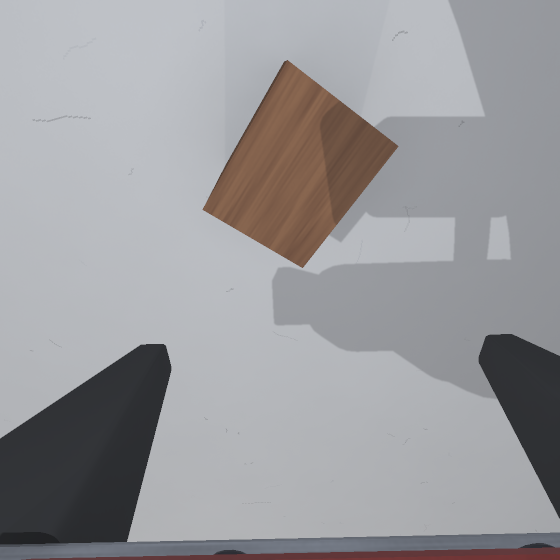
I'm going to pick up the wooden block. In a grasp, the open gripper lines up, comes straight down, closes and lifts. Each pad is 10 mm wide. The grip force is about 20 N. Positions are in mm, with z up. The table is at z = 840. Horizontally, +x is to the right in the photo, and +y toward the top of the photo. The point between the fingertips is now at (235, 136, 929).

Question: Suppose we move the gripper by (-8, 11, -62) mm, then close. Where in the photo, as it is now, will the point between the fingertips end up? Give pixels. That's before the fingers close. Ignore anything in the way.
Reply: (288, 222)

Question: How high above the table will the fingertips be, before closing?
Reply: 27 mm

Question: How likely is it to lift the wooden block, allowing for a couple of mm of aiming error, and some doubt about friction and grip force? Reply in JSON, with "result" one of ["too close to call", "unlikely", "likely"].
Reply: {"result": "unlikely"}
